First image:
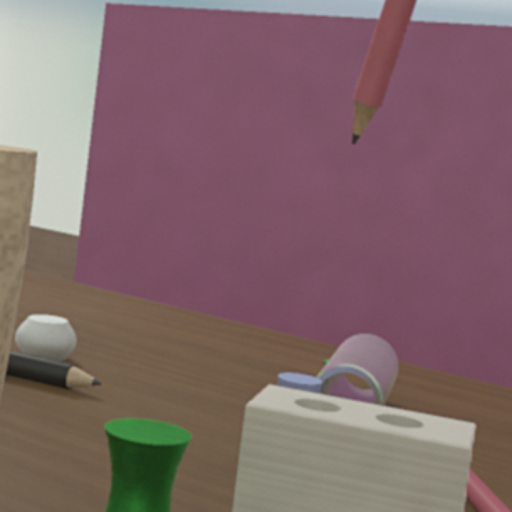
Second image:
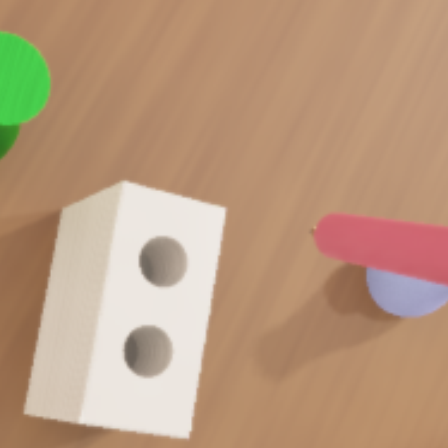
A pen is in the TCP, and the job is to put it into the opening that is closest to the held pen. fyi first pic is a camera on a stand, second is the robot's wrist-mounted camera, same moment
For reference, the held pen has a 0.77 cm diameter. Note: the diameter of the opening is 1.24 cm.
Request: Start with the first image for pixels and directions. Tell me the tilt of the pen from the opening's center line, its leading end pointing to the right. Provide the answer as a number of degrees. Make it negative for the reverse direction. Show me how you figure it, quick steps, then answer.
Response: Leading end at (353, 144)
30 mm back along its center line: (390, 32)
If it were straight, that would be at (368, 28)
The difference has a component of 22.0 px to the right
At about 3.98 px/mm, that's 22.0 / 3.98 = 5.5 mm
Its rear end leans asin(5.5 / 30) = 11° that way, so its leading end points to the left
Answer: -11
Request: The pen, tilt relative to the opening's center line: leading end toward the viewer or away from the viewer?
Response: away
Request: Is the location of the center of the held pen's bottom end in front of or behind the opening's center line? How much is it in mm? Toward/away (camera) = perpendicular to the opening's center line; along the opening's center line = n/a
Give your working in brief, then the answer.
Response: The first image: leading end at (353, 144), opening at (317, 405)
The second image: leading end at (312, 231), opening at (163, 261)
Let g be the gap along the axis, d the offset away from the first image's camera, and s the offset to the right in the first image
s ≈ 0.4 mm
In the first image it looks 67.3 mm out along the axis: 0.97 g + 0.23 d = 67.3
In the second image it looks 26.7 mm out along the axis: 0.37 g + 0.89 d - 0.27 s = 26.7
Solving: g = 69.0 mm, d = 1.4 mm
Answer: 1.4 mm behind
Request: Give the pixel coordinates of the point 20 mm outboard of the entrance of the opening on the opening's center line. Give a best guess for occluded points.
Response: (327, 330)
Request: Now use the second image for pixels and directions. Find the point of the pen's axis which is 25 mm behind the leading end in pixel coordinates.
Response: (367, 241)
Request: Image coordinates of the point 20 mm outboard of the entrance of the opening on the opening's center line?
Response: (197, 253)
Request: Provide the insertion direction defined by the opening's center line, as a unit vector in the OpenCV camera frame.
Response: [-0.50, 0.06, 0.86]
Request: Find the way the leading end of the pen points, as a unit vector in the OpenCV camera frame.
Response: [-0.35, -0.11, 0.93]
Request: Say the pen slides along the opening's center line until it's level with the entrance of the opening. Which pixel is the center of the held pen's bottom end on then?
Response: (168, 263)
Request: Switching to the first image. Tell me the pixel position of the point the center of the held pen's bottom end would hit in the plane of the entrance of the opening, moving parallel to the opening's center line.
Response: (319, 404)
